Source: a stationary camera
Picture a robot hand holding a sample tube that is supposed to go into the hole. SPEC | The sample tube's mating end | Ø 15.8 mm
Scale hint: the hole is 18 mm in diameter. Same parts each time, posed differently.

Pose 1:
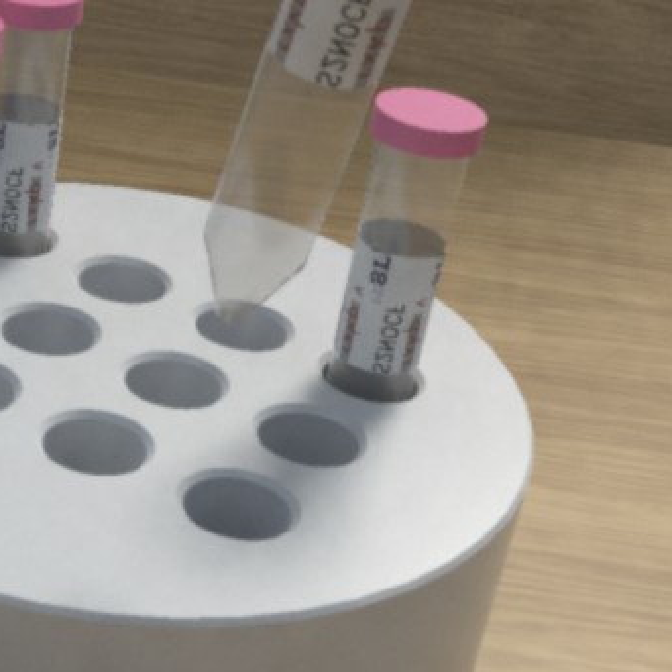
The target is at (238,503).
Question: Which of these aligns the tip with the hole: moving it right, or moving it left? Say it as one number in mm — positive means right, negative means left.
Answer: 6.5

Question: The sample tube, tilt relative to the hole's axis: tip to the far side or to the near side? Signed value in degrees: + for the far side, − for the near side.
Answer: 11

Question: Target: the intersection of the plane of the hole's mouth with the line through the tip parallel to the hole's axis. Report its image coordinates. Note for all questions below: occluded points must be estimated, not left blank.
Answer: (198,495)

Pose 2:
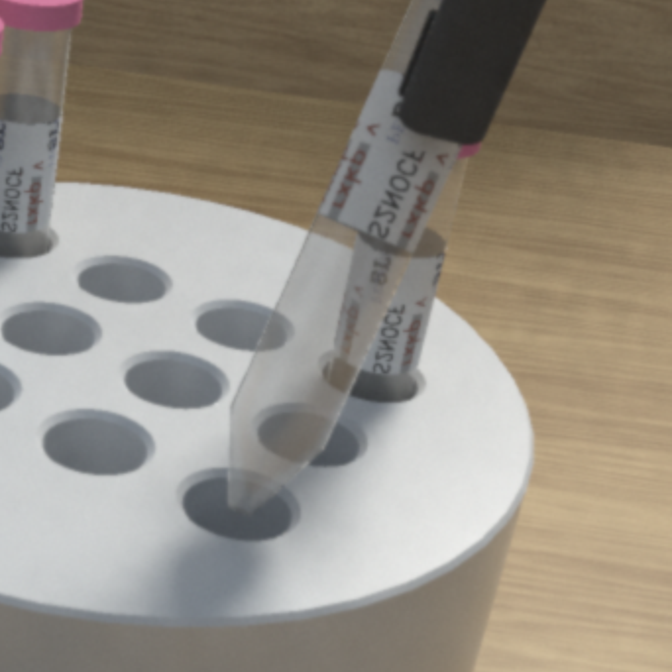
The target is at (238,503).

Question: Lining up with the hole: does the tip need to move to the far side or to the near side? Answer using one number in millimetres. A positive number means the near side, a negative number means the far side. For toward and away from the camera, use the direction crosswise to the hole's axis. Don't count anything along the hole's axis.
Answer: -7.9

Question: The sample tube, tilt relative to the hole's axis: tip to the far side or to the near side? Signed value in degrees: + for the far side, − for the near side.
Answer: -25

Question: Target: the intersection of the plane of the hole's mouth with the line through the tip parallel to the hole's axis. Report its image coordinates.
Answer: (235,531)

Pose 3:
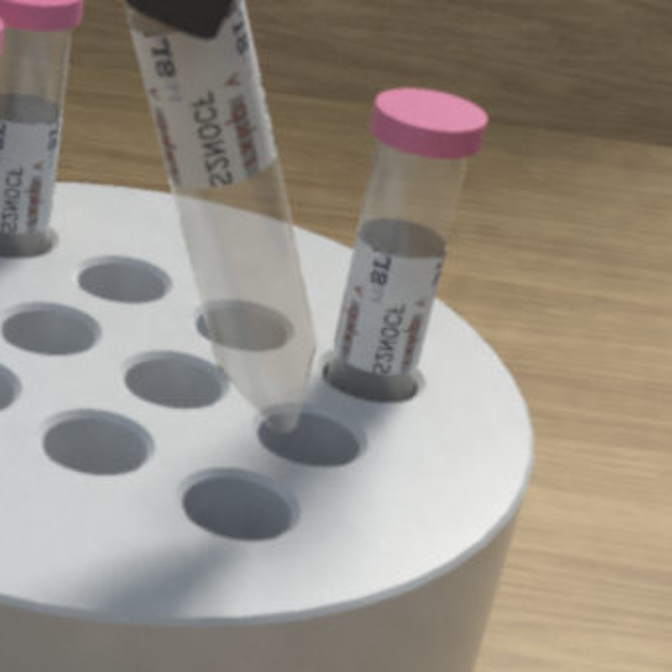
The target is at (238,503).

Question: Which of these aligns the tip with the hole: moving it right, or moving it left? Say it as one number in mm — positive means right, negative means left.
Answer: -4.8

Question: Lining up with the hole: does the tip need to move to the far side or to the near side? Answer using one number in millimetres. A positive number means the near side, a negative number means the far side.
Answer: 1.8

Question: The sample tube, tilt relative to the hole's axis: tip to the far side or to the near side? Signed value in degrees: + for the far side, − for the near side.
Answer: 6

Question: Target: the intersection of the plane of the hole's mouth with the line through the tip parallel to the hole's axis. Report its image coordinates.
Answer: (268,503)

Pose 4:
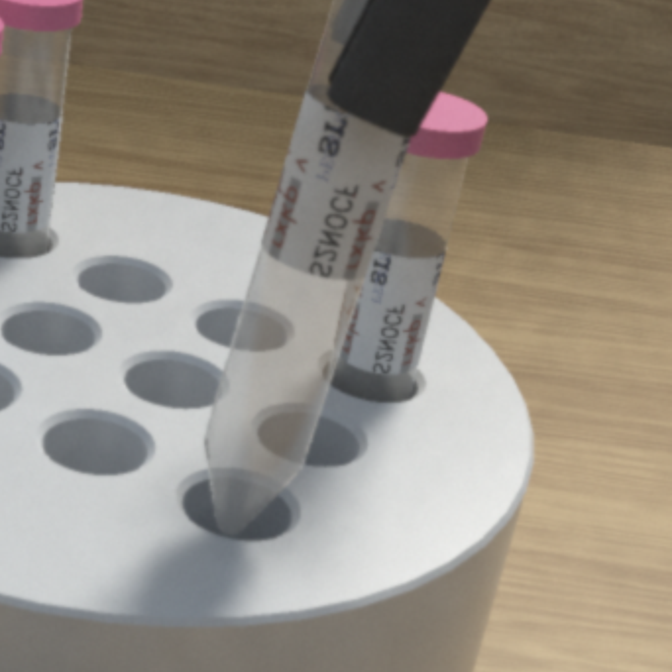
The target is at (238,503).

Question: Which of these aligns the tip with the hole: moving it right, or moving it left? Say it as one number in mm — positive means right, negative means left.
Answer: 0.7

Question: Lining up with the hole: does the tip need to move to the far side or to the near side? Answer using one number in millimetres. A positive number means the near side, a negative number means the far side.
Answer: -7.9

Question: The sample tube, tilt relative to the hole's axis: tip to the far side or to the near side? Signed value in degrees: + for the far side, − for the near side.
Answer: -6

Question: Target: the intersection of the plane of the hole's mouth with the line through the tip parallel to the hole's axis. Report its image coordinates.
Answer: (228,530)

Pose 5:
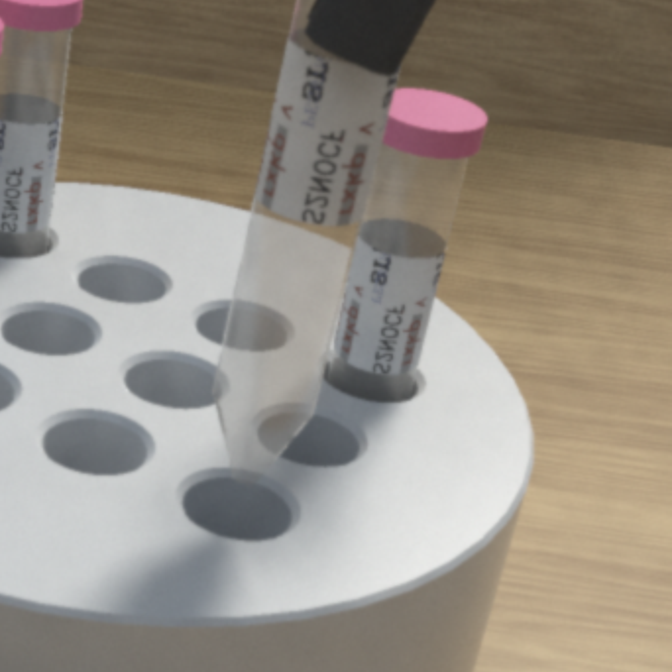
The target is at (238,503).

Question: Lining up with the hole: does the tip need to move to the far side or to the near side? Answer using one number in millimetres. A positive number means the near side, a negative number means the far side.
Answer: -4.1

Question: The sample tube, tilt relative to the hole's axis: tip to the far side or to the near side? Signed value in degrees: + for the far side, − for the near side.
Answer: -3

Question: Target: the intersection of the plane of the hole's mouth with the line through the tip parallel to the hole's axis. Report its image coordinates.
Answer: (237,517)

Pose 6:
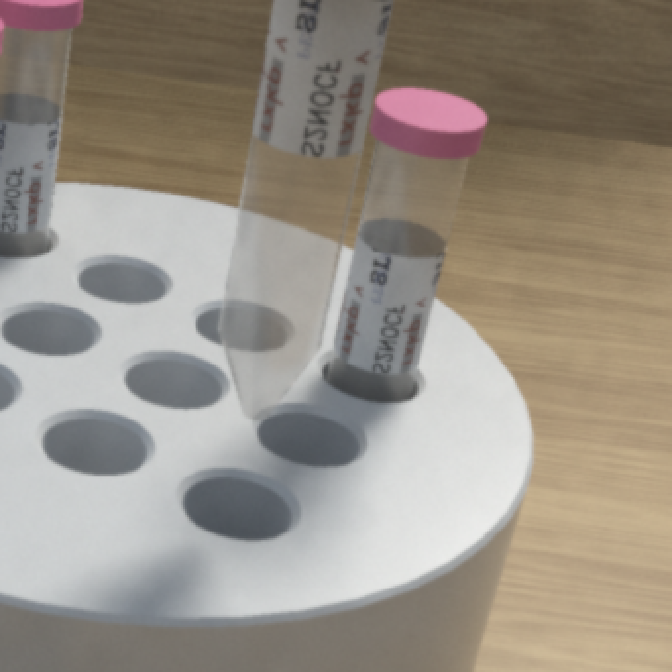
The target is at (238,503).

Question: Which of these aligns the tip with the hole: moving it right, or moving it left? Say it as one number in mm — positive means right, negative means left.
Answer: 0.0

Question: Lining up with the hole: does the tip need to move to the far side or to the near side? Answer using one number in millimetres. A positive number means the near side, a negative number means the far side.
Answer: 0.0

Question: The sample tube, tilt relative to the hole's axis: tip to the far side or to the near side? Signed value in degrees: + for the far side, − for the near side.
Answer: 0

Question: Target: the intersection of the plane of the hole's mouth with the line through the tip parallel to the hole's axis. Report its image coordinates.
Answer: (238,503)

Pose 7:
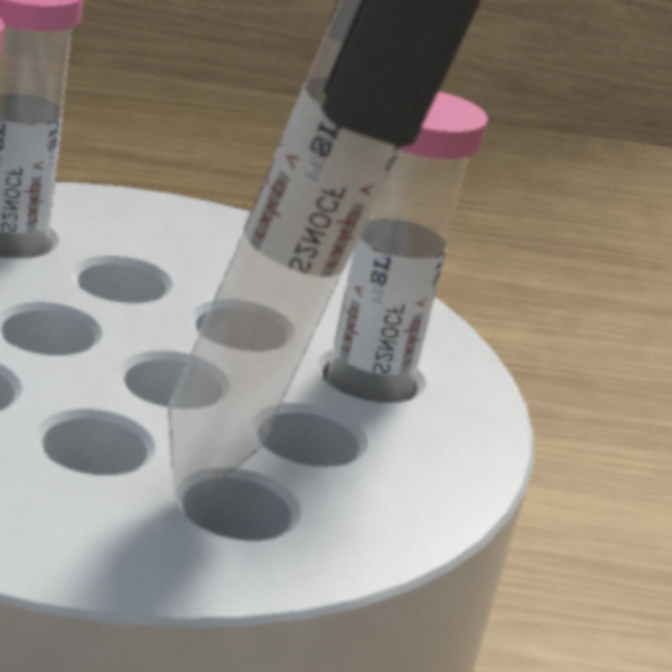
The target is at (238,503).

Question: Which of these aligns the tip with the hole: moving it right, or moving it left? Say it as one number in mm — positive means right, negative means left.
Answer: 8.7

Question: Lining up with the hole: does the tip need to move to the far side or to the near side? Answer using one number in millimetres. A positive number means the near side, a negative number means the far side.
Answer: -2.9

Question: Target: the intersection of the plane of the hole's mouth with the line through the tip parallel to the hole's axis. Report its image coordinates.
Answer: (183,503)

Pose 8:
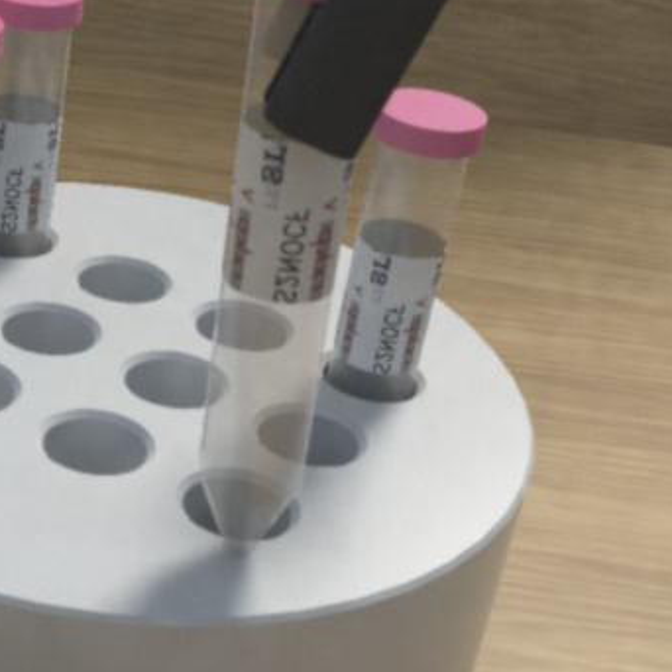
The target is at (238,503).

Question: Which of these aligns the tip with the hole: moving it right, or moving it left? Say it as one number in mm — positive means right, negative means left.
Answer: -1.4

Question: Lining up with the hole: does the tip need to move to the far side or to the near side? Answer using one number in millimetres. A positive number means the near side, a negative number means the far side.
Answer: -12.7

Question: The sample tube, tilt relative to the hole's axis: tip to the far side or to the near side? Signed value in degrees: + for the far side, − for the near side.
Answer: 0

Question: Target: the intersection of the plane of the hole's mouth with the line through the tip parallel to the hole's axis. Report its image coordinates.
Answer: (238,550)
